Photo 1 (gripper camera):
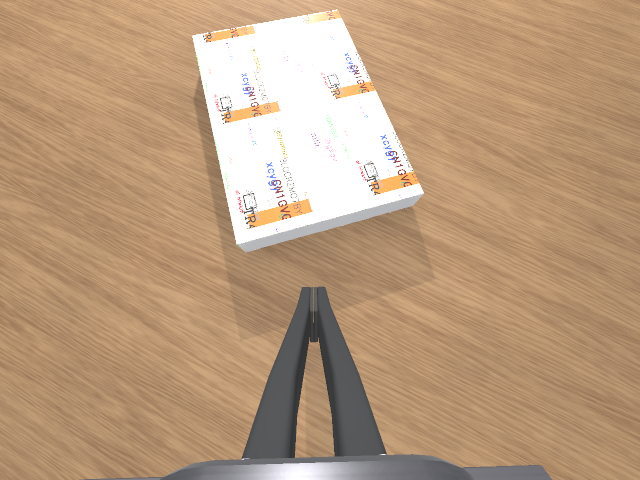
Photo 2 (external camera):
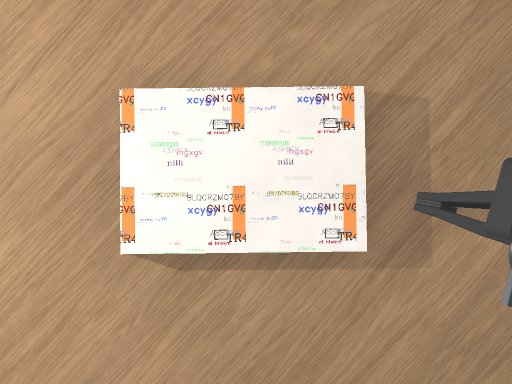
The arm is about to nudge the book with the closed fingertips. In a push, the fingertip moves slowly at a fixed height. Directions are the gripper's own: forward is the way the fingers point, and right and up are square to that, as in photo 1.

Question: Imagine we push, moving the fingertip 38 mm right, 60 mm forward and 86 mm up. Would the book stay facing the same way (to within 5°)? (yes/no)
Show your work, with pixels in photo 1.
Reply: The push goes from (313, 301) to (358, 170).
In photo 1, it goes mostly up.
The center of mass is at (296, 116).
The push's line passes right of the center of mass.
Pushing up, right of the center of mass, turns it counterclockwise.
Answer: no
